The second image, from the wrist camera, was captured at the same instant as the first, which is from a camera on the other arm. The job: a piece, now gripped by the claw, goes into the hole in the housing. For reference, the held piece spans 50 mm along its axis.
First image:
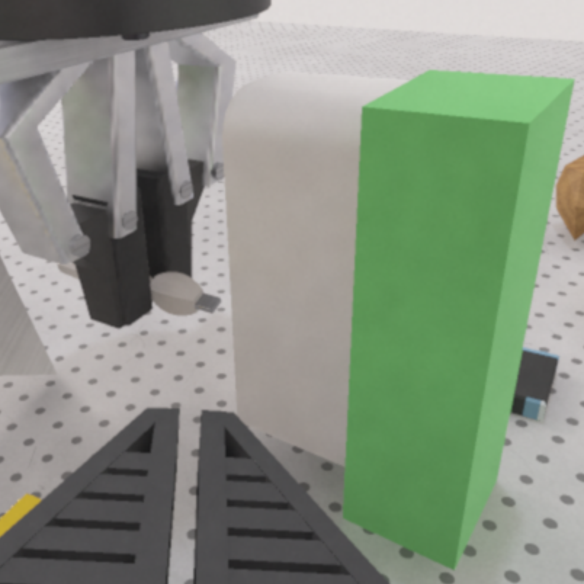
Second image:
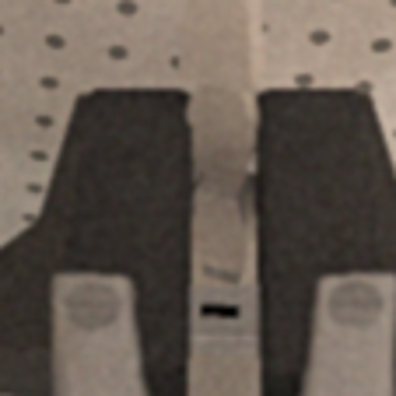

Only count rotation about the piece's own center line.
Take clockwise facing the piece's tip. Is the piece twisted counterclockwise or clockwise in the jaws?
Counterclockwise
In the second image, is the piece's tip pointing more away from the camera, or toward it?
Away
